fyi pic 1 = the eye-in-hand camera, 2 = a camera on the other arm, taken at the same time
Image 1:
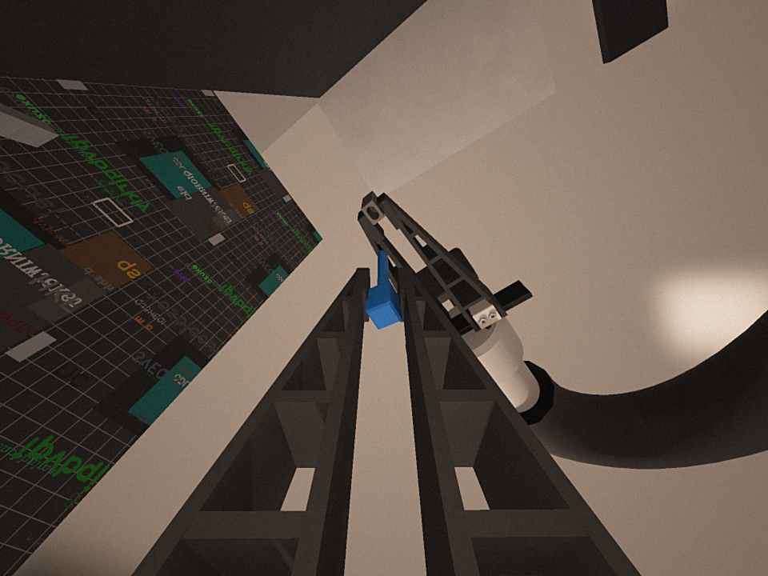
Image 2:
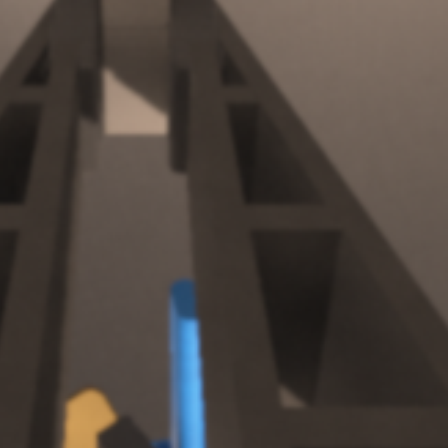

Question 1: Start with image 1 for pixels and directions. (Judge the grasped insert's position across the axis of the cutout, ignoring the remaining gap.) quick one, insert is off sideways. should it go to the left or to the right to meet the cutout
to the left
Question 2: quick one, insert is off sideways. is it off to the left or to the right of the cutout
to the right
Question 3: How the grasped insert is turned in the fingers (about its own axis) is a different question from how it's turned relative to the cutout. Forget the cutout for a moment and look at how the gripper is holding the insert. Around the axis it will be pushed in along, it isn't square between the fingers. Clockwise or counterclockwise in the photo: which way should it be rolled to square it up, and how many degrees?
clockwise, 27 degrees
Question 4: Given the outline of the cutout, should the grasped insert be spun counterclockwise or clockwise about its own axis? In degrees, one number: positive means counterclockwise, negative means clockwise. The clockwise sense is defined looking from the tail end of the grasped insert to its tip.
10
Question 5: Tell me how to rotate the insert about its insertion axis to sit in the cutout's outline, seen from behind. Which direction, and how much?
Counterclockwise, 10 degrees
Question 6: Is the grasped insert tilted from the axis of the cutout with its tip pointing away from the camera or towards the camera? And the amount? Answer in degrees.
1° towards
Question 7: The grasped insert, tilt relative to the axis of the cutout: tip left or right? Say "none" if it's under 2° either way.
none
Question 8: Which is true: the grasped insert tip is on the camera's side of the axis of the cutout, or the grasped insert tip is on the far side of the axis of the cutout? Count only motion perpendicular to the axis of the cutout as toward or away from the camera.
Far side
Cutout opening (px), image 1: (372,212)
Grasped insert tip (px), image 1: (383,256)
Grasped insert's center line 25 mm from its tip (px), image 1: (383,277)
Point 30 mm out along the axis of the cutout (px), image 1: (372,228)
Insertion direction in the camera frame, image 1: [-0.03, -0.51, 0.86]
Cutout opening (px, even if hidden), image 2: (134,109)
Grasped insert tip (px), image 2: (187,299)
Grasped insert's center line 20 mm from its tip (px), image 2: (187,387)
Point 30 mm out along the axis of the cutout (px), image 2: (134,251)
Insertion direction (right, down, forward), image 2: [0.00, -0.84, -0.54]
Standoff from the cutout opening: 0.020 m
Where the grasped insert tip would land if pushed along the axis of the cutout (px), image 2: (192,196)
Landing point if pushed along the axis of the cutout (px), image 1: (382,243)
